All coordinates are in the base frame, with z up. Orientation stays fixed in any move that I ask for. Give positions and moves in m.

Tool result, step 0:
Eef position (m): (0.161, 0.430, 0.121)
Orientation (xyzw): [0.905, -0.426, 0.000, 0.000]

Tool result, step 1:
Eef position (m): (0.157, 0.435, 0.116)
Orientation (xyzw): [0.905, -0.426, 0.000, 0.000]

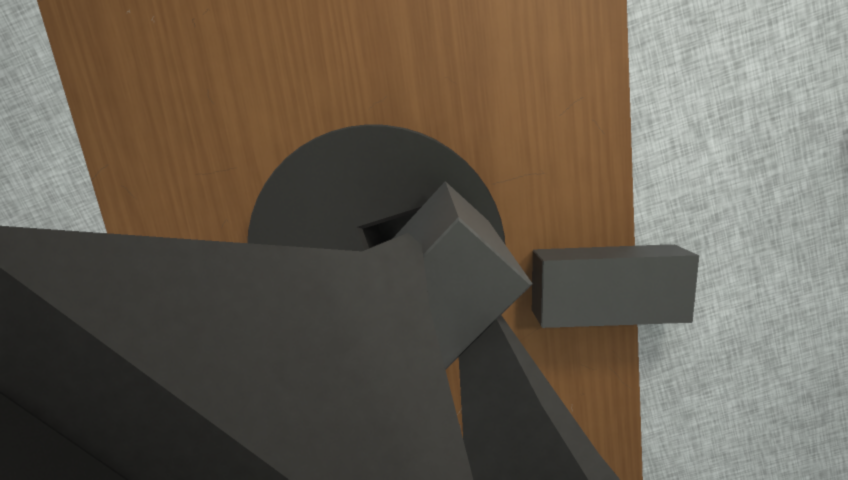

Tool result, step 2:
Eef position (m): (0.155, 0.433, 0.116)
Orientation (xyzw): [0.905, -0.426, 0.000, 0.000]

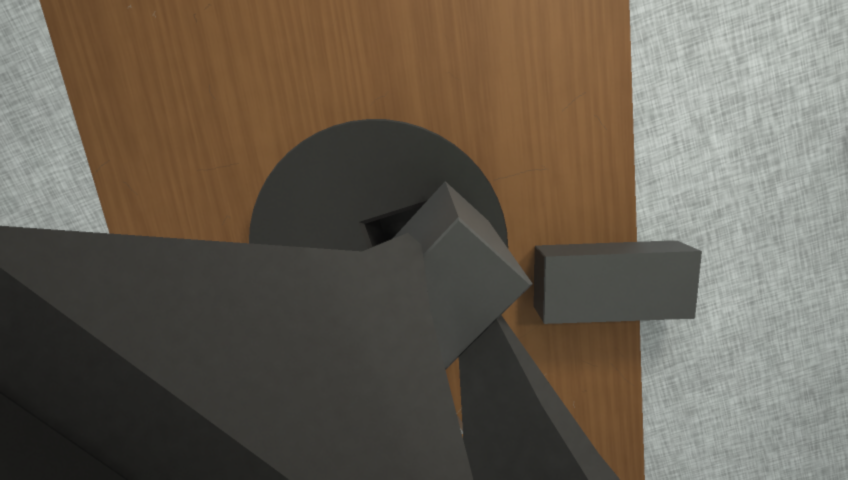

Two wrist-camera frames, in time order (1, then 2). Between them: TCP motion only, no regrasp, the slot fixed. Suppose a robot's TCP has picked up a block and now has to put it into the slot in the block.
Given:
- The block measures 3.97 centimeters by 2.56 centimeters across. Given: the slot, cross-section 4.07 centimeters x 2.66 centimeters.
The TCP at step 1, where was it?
(0.157, 0.435, 0.116)

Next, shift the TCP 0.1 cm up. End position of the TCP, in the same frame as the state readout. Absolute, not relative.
(0.155, 0.433, 0.117)
